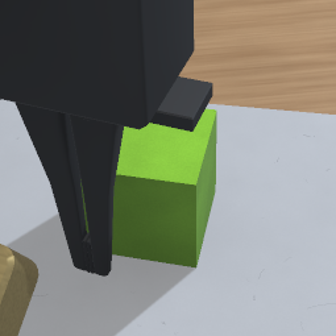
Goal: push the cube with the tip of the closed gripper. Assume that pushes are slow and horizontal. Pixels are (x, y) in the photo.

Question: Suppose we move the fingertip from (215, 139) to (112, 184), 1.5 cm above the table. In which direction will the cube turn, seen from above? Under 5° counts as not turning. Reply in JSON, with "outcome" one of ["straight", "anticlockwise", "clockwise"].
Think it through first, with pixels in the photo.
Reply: In the photo, it goes mostly left.
The center of mass is at (152, 180). Projected to the push's height, it's at (153, 197).
The push's line passes above the center of mass.
Pushing left, above the center of mass, turns it counterclockwise.
Answer: {"outcome": "anticlockwise"}
